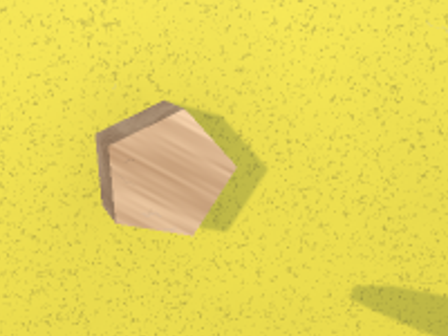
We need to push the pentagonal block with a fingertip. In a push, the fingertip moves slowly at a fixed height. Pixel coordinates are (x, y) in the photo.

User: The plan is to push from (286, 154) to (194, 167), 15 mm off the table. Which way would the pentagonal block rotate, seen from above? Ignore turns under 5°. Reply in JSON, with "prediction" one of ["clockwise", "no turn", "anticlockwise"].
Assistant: {"prediction": "no turn"}
